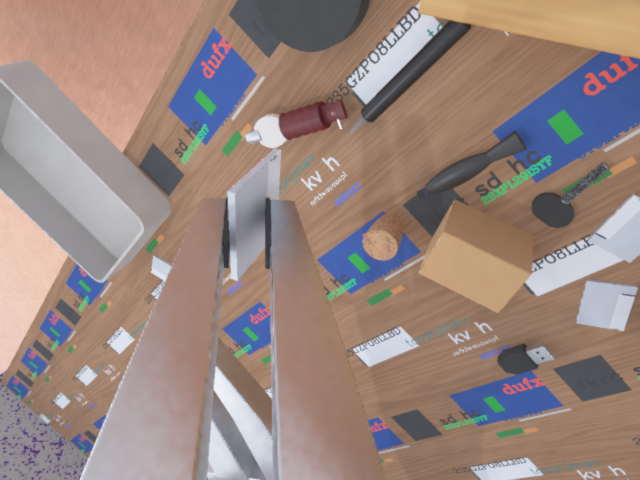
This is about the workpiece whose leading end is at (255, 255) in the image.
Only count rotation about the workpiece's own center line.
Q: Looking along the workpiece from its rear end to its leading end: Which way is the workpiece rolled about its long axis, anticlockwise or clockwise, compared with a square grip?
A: clockwise
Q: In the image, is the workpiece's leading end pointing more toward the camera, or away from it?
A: away
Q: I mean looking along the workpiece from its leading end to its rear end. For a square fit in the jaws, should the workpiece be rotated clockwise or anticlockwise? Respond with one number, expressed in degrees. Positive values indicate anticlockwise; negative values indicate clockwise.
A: -30
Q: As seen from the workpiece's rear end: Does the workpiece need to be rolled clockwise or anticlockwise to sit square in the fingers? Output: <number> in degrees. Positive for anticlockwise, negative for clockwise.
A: 30
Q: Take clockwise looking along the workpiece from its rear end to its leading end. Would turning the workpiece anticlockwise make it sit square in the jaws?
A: yes
